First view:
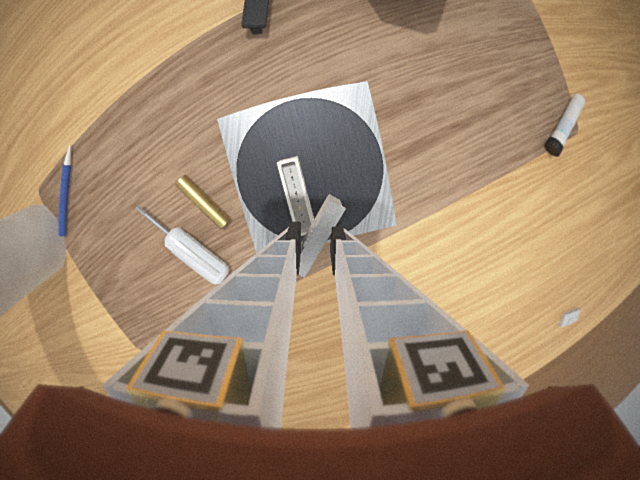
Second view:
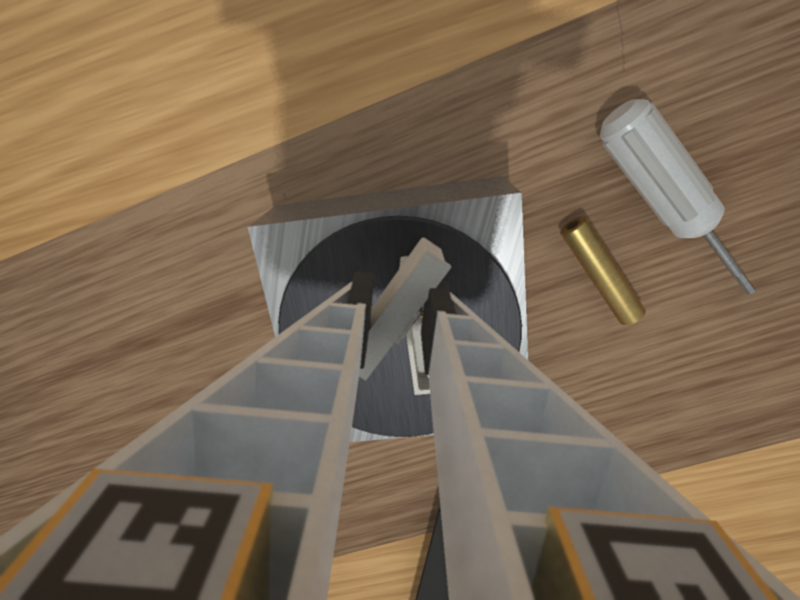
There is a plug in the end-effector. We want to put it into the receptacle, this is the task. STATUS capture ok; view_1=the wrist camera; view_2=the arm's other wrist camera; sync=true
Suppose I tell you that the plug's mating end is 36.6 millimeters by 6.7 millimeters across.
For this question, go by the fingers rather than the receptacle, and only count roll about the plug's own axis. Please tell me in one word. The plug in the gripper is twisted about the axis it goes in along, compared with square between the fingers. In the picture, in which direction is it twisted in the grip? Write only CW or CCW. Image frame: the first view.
CW

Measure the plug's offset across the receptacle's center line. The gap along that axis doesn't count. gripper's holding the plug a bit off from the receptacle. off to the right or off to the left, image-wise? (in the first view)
to the right

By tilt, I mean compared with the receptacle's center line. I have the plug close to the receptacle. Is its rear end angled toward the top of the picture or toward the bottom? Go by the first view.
Bottom

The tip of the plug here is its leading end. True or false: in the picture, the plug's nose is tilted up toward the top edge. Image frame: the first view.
True

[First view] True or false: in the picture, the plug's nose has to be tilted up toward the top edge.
False

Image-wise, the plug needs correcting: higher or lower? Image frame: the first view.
Higher

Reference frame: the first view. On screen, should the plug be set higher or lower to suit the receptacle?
higher

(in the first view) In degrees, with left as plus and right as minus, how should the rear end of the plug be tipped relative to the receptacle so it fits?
-2°

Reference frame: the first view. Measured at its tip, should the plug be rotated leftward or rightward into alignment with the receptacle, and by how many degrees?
Leftward, 2°

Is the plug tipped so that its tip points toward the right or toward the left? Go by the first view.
Its tip points toward the right.

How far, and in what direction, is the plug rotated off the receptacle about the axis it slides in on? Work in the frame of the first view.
42 degrees clockwise

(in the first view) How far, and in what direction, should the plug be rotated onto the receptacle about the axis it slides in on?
42 degrees counterclockwise

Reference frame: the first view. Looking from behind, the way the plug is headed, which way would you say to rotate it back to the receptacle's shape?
Counterclockwise.
